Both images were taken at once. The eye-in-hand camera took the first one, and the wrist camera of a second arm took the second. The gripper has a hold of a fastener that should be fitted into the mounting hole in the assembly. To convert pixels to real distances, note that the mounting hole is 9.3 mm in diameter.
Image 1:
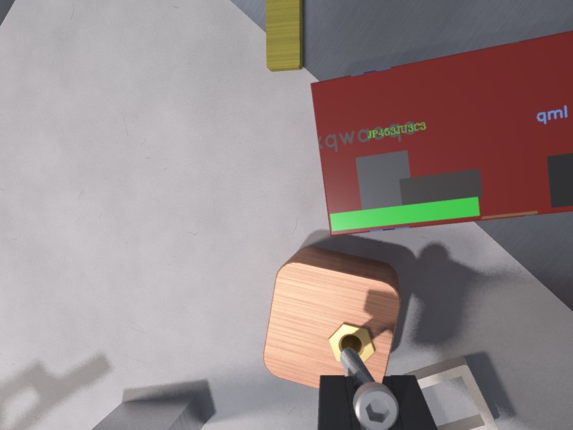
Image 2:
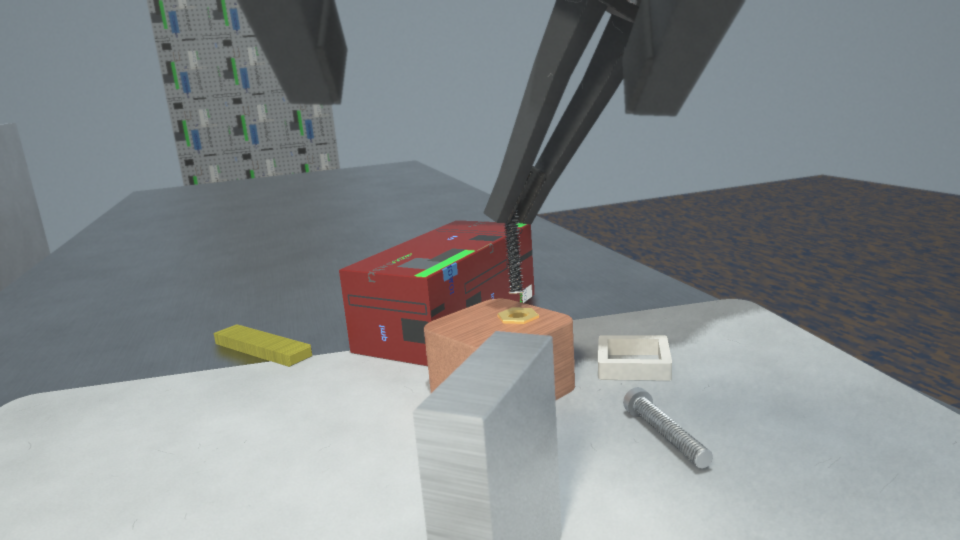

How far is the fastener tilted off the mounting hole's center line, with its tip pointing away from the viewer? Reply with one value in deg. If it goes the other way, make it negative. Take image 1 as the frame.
13

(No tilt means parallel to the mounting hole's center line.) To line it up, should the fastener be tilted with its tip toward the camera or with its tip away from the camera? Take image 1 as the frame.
Tilt it 13° with its tip toward the camera.

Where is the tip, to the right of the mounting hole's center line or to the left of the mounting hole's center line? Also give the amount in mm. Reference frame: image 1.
Left, 0.1 mm

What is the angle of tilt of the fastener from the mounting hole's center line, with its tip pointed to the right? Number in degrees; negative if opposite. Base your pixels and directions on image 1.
-12

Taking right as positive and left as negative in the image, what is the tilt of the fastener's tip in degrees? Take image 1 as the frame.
-12°

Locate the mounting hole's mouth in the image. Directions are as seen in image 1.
x=351, y=345

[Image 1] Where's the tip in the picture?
x=348, y=357

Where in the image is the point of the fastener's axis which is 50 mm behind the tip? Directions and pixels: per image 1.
x=375, y=405

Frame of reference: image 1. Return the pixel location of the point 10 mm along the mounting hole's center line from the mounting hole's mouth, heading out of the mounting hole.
x=349, y=356

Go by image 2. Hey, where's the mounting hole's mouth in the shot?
x=517, y=313

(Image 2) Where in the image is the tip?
x=516, y=293

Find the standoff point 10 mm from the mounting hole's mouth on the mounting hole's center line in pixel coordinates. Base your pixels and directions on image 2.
x=516, y=294

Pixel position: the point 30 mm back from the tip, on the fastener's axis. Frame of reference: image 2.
x=511, y=232

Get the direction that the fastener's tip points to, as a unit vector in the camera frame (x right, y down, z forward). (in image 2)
[0.08, 1.00, -0.02]

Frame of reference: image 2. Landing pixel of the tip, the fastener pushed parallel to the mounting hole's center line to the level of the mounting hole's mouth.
x=517, y=313

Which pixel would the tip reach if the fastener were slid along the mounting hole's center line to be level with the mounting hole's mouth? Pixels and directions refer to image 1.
x=351, y=345

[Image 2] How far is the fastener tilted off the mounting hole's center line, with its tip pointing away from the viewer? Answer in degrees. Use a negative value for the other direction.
-17

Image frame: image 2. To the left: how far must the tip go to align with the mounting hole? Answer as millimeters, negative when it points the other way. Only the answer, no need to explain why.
0.0
